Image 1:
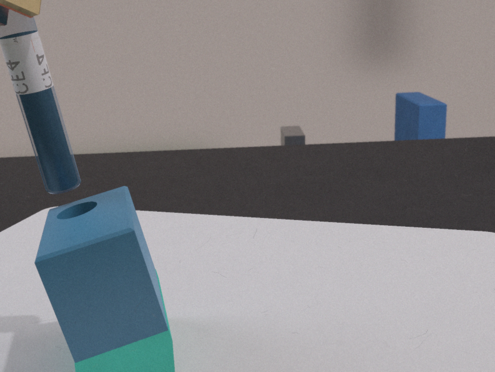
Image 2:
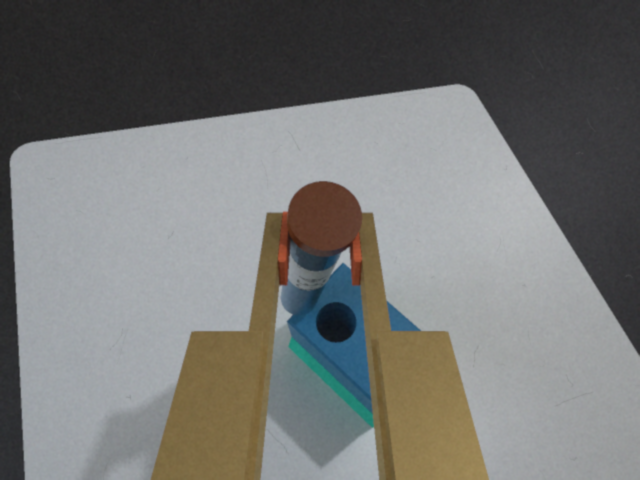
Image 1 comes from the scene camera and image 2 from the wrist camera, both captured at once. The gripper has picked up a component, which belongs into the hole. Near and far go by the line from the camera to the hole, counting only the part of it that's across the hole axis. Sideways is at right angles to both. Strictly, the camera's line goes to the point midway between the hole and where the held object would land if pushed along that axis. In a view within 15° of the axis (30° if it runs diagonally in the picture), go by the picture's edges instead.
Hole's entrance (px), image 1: (77, 210)
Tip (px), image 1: (64, 187)
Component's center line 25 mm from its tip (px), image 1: (49, 138)
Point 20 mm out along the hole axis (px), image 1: (62, 169)
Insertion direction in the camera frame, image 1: [0.25, 0.92, 0.31]
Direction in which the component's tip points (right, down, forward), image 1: [0.16, 0.91, 0.38]
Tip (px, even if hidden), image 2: (298, 297)
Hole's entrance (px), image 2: (336, 322)
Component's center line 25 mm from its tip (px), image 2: (303, 284)
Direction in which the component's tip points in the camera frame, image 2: [-0.11, 0.34, 0.93]
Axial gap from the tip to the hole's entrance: 7.4 mm
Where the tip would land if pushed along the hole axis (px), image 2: (299, 301)
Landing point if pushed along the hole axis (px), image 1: (69, 201)

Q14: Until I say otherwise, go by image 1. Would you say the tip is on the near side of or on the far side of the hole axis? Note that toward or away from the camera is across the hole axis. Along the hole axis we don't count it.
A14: Far side

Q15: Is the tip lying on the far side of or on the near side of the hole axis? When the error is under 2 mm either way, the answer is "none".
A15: Far side

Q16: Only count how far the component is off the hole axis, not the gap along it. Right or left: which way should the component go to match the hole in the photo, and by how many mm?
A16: Right, 1.9 mm

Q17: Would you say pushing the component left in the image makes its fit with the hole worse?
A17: Yes

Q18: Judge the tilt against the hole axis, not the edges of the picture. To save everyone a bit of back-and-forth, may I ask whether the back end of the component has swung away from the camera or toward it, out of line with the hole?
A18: Toward

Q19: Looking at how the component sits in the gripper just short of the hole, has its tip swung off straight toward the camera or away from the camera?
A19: Its tip has swung 5° away from the camera.
